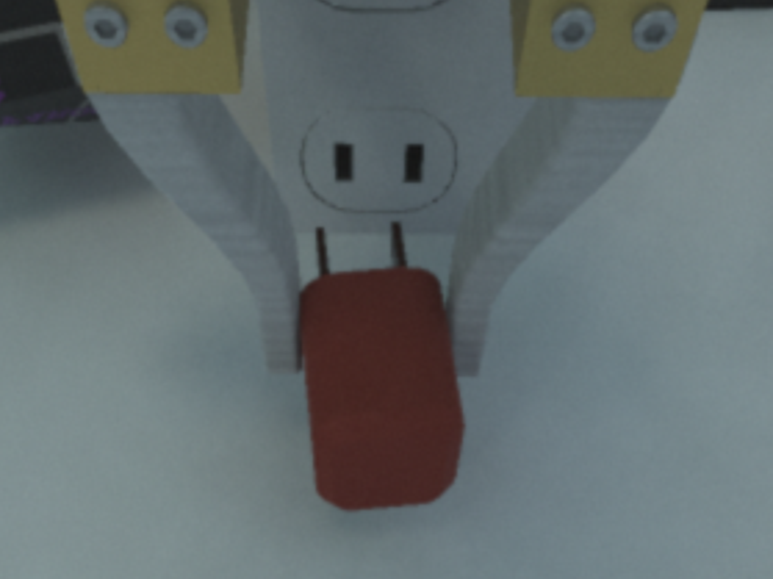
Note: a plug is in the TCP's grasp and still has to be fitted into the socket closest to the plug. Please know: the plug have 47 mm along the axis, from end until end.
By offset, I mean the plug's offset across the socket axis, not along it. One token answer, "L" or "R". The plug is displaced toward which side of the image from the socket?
L
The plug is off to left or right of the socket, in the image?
Left
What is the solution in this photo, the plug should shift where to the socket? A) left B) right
B
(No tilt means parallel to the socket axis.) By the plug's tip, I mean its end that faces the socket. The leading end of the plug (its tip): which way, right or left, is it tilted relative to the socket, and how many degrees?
Left, 7°
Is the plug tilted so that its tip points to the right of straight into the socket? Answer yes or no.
no
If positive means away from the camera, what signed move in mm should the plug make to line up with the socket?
+3.6 mm
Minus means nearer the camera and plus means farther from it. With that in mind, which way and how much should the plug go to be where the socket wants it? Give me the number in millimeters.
+3.6 mm
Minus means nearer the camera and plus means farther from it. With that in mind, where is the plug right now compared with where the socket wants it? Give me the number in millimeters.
-3.6 mm
